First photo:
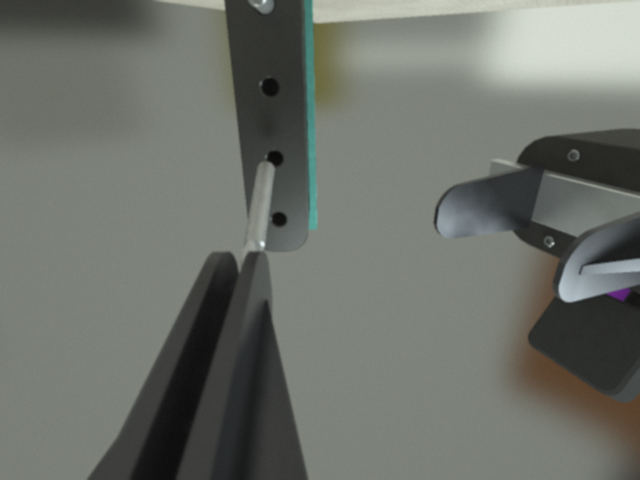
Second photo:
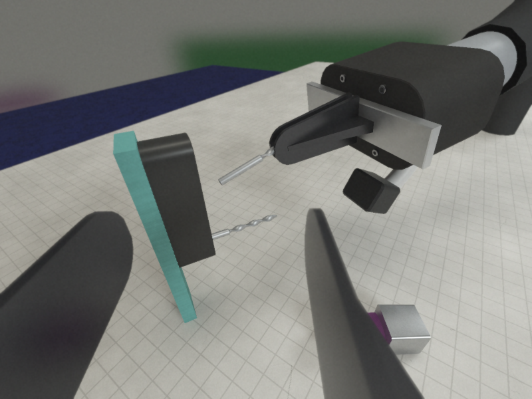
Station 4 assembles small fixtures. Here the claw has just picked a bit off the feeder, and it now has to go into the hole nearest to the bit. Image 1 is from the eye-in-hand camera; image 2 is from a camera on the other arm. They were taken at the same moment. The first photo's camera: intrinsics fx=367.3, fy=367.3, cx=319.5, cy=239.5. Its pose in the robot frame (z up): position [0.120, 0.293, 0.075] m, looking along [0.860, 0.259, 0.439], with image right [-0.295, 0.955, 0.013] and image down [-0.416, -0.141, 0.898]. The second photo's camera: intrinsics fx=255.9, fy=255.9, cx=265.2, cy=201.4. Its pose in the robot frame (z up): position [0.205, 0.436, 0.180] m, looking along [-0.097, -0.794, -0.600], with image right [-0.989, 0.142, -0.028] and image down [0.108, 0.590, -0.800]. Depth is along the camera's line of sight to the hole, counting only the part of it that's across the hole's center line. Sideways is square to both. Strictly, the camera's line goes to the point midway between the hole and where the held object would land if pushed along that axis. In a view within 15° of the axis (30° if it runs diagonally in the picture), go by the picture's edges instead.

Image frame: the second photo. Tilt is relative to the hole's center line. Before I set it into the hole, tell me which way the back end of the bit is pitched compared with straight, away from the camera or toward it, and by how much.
Toward the camera by 11°
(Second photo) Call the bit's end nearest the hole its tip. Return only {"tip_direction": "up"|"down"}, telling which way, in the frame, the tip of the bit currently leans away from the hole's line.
{"tip_direction": "down"}
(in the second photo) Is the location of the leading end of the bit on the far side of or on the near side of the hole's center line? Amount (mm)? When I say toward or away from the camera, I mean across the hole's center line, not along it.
Far side, 1.1 mm
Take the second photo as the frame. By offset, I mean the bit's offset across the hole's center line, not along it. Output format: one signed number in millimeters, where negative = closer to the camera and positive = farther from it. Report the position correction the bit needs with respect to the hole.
-1.1
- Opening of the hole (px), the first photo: (274, 158)
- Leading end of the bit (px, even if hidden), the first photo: (266, 167)
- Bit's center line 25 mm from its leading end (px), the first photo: (255, 234)
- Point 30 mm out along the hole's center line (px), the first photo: (260, 191)
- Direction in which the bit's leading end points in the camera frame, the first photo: [-0.01, -0.72, 0.70]
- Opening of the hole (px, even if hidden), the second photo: (199, 187)
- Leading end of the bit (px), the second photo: (219, 182)
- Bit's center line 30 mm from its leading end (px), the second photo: (263, 156)
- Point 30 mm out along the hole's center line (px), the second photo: (248, 175)
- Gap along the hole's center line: 12.1 mm
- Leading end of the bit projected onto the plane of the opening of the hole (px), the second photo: (199, 187)
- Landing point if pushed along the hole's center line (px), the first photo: (271, 157)
